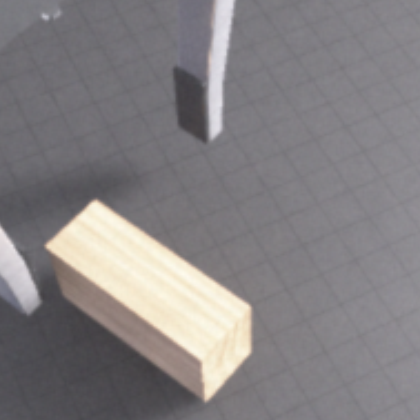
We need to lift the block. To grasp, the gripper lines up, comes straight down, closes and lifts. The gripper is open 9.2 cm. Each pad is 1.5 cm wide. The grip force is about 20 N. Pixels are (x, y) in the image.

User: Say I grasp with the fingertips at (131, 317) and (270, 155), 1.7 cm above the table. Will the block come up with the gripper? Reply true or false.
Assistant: false
